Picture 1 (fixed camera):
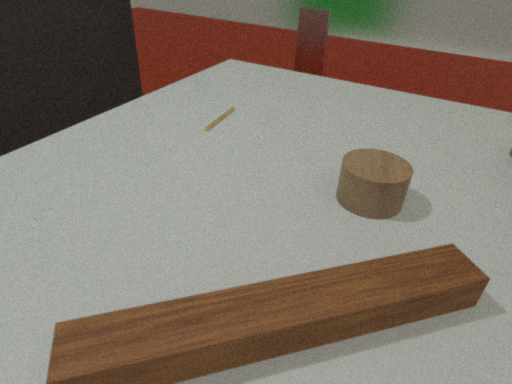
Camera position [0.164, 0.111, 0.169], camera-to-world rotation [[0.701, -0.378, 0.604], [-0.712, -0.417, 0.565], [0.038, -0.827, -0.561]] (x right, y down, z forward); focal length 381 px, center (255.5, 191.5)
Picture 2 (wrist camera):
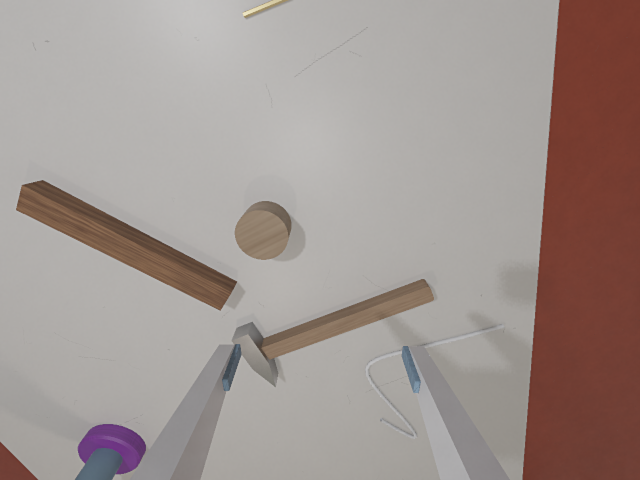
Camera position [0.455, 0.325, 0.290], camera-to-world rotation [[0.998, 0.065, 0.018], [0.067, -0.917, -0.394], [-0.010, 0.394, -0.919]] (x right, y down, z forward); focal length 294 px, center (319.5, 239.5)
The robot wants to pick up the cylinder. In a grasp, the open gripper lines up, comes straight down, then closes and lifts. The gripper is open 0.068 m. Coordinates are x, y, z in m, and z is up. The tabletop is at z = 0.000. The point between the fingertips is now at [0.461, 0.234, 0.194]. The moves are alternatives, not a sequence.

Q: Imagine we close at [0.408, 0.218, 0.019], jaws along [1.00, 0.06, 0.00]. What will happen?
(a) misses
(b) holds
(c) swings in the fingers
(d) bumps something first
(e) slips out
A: b

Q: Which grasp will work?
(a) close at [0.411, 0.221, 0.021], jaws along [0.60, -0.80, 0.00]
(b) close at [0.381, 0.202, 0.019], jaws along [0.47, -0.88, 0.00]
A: (a)

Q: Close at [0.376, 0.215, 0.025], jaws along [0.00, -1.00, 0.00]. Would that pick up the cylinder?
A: No

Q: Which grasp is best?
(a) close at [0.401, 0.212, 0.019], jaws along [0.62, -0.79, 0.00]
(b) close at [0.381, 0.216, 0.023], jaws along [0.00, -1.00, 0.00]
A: (a)

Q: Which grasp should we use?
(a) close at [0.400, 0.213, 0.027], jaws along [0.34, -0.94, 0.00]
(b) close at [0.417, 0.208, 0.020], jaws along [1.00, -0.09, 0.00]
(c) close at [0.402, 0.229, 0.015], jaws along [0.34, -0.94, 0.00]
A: (a)

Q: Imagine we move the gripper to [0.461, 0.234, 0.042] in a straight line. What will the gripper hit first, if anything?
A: Nothing

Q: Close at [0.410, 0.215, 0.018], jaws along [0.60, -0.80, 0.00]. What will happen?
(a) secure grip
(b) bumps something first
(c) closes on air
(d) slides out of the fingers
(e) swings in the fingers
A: a

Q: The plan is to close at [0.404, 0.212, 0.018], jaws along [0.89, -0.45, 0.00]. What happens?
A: It's held firmly, and lifts cleanly.

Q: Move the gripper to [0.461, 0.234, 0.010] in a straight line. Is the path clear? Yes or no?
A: No

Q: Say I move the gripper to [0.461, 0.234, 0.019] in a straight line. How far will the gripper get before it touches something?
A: About 0.163 m
